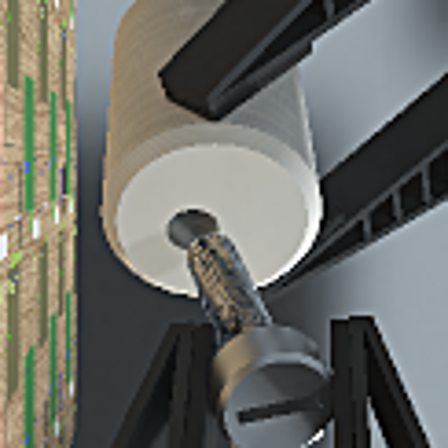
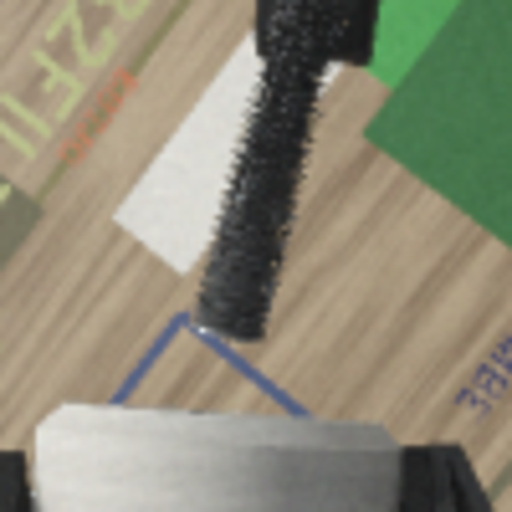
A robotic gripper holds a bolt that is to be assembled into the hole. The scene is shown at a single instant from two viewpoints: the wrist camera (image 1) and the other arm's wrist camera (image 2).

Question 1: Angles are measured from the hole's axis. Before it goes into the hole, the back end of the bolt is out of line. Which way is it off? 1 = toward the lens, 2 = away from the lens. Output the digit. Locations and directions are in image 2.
1
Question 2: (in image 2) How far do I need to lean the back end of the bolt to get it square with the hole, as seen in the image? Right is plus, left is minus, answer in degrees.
-10°
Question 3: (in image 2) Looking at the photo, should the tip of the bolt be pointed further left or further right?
It should be pointed further right.
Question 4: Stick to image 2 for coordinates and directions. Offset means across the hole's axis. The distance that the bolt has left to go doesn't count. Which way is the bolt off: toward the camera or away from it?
Toward the camera, 3 mm.
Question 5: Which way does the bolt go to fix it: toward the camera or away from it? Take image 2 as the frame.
Away from the camera, 3 mm.
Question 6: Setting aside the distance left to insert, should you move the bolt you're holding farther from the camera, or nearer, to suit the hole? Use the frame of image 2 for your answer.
Farther
